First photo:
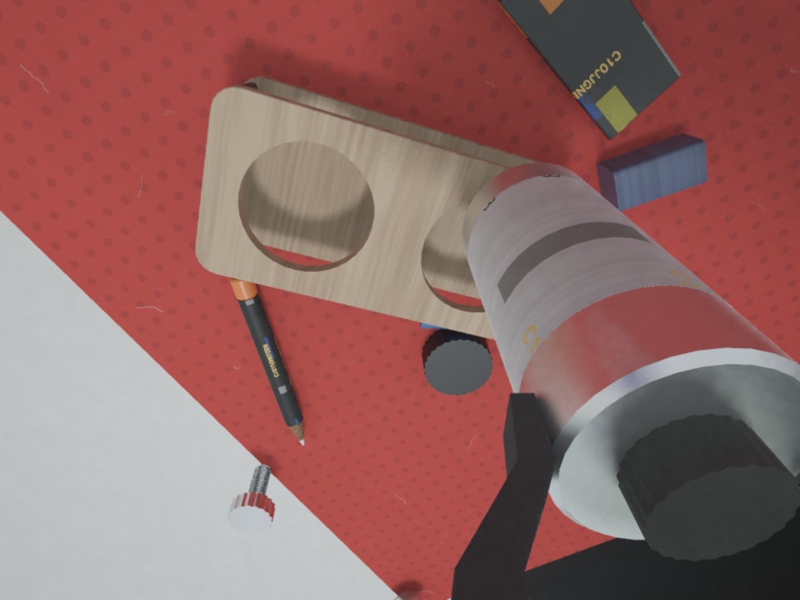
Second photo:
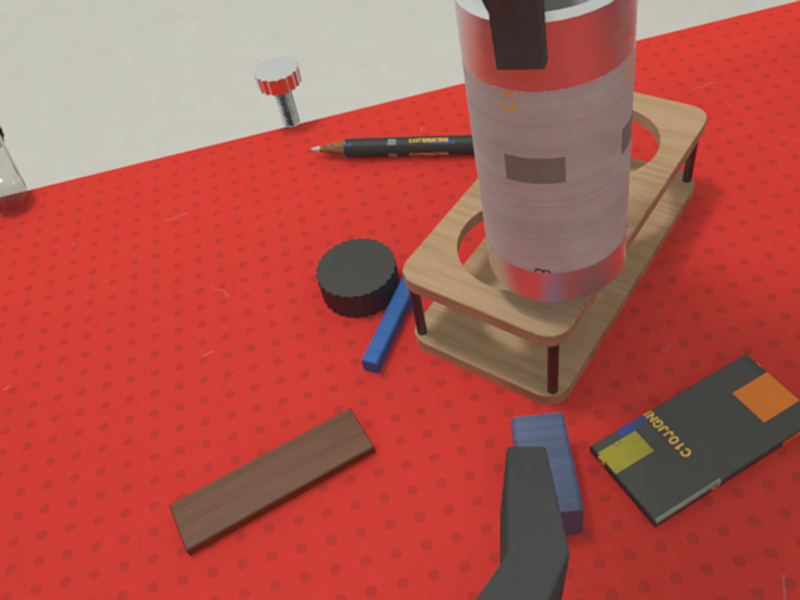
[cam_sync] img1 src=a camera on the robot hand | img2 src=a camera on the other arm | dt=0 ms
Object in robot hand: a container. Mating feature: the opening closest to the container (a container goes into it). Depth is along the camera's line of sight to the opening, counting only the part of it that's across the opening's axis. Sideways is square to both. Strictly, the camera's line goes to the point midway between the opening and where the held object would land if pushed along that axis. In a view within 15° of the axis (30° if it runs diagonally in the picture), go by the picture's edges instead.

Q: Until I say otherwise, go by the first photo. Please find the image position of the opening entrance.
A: [483, 258]

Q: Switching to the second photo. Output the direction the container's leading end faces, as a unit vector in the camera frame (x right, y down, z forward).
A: [0.18, 0.66, 0.73]

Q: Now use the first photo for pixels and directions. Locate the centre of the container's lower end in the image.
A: [527, 227]

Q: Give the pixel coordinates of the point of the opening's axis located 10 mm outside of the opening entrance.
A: [488, 267]

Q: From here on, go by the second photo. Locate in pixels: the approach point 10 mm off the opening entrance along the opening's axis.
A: [520, 226]

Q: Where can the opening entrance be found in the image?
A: [521, 242]

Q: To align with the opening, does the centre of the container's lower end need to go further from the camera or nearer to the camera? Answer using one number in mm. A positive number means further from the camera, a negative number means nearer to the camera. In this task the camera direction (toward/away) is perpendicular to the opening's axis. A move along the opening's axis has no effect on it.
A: 18.1

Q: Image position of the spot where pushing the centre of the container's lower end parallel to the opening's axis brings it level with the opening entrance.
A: [556, 272]

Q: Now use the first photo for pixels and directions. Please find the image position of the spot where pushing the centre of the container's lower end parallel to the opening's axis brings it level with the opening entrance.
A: [520, 219]

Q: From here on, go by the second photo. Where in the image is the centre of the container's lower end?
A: [556, 254]

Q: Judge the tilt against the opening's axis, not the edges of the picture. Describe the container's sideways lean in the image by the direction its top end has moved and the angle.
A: Left, 2°

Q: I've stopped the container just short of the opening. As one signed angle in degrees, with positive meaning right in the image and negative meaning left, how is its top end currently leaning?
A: -2°

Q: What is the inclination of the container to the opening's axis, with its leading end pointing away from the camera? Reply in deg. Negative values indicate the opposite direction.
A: -1

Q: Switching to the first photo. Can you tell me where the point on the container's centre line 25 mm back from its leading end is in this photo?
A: [544, 253]
